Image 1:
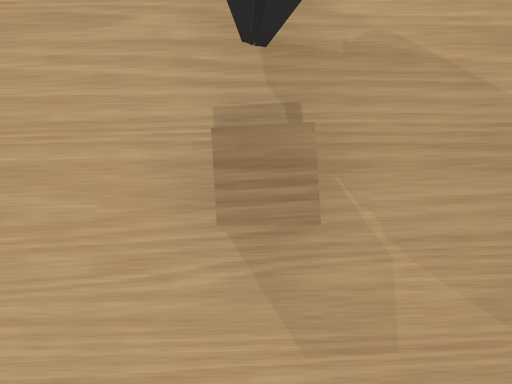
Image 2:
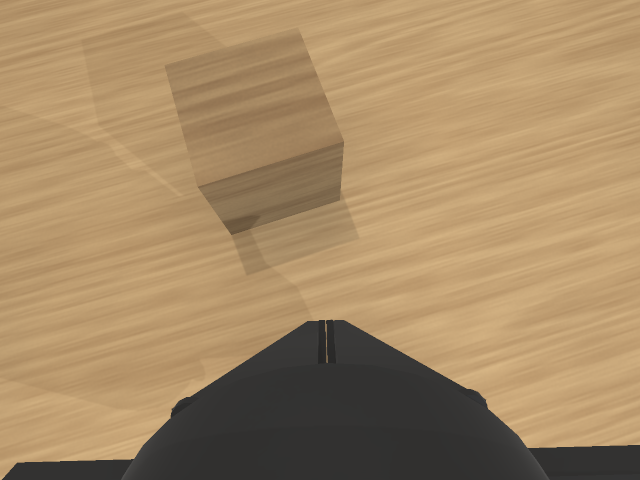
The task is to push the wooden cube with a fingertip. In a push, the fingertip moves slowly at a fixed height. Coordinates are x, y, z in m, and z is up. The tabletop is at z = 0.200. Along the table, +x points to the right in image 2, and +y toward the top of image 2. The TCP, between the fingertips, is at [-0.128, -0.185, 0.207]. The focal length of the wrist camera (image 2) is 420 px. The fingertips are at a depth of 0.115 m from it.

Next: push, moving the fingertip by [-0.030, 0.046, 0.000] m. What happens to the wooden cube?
It slides, and turns clockwise by about 30° (seen from above).

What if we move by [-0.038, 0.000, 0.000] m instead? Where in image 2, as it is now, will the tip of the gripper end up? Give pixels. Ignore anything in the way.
[188, 340]

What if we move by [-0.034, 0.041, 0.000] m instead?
[212, 203]

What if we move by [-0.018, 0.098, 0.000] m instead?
[272, 47]
